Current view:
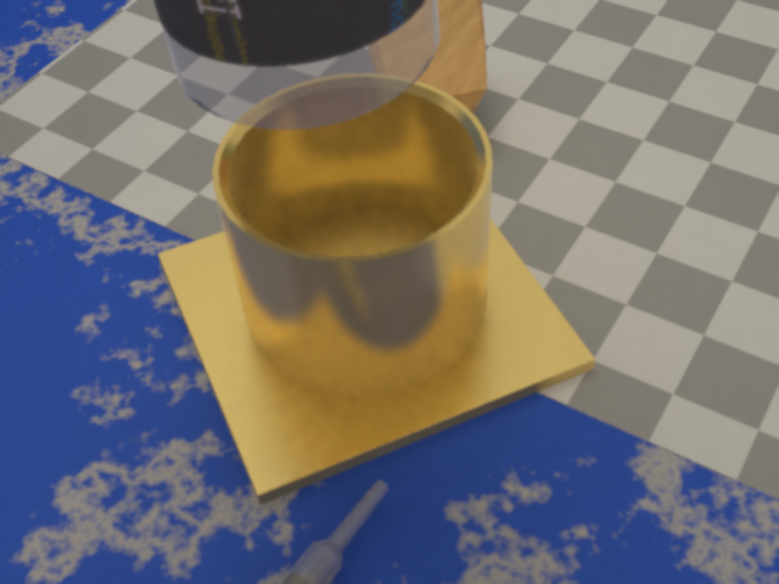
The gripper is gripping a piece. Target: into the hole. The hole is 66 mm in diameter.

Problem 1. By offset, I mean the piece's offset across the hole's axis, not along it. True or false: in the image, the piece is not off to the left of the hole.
False

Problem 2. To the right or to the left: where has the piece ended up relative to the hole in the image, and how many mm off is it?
To the left, 7.8 mm

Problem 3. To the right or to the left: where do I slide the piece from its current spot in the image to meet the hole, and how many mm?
To the right, 7.8 mm

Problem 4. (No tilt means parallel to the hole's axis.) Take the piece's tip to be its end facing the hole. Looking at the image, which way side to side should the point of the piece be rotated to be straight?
Left

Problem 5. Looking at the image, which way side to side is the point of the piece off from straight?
Right

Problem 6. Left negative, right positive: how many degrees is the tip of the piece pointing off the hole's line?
3°

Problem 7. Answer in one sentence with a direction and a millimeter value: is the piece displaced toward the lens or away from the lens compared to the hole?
It is displaced 0.9 mm away from the lens.
